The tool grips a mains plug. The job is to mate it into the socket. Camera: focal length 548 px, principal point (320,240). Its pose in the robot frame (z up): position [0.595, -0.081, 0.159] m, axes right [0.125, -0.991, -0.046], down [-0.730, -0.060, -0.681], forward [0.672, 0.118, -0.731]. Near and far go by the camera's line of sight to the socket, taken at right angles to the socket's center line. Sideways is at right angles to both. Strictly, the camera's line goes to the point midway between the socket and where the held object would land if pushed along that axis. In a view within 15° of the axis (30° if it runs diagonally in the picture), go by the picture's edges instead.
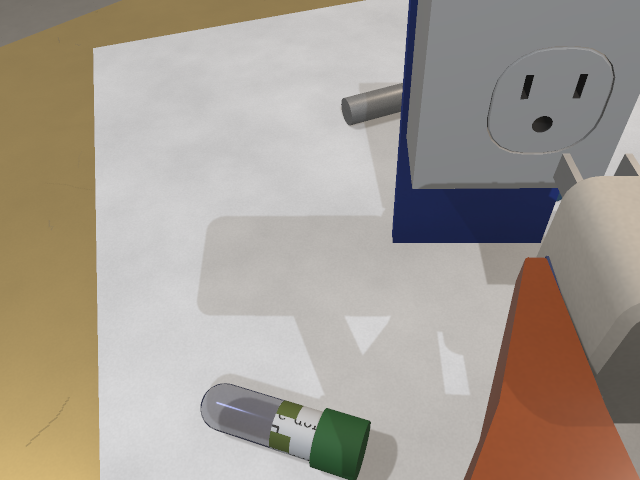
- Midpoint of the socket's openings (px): (548,104)
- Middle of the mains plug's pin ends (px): (582,183)
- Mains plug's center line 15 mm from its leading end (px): (608,233)
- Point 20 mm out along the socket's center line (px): (569,154)
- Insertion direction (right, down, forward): [0.04, -0.73, 0.68]
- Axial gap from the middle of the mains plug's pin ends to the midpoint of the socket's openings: 29.8 mm
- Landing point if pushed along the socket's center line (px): (548,104)

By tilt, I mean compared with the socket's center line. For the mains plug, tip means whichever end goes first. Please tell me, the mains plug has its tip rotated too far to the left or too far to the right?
Too far to the left.

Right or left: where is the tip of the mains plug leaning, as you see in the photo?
left

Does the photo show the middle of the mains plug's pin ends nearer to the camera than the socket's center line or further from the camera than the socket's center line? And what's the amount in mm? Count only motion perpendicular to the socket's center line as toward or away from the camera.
0.0 mm

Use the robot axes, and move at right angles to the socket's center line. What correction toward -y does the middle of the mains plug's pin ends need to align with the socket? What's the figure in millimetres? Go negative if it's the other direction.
-0.1

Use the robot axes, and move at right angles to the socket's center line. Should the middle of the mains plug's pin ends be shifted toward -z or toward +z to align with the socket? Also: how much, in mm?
-z, 0.1 mm

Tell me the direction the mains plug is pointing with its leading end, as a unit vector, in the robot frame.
[0.99, 0.13, 0.00]

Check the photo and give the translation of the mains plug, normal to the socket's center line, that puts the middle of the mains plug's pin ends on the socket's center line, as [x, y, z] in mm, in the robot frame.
[0.0, 0.1, -0.1]

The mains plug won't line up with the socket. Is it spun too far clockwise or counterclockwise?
It's spun 3° too far clockwise.

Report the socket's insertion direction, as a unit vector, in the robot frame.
[1.00, 0.09, 0.00]
